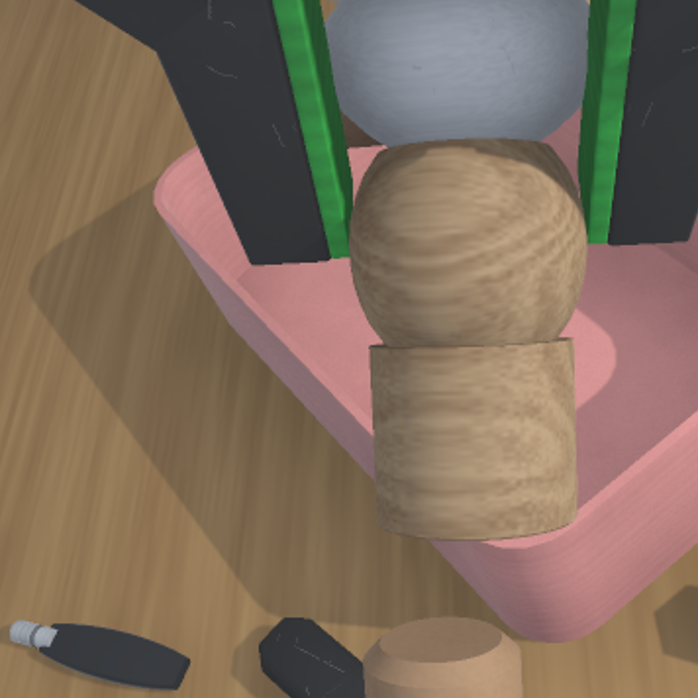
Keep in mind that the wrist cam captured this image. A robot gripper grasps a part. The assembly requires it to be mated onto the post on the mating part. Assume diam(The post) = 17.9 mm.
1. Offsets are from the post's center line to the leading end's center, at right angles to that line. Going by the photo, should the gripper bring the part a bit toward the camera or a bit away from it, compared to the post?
A bit toward the camera, 2.0 mm.

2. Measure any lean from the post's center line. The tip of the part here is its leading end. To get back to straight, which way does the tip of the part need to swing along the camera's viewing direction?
Away from the camera

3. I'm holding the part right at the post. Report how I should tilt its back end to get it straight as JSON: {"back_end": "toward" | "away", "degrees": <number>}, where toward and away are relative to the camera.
{"back_end": "toward", "degrees": 3}

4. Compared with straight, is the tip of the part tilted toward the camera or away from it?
The tip is tilted 3° toward the camera.

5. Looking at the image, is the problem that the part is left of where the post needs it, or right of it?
It's right of it.

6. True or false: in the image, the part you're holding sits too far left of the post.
False

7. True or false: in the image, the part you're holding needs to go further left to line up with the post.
True
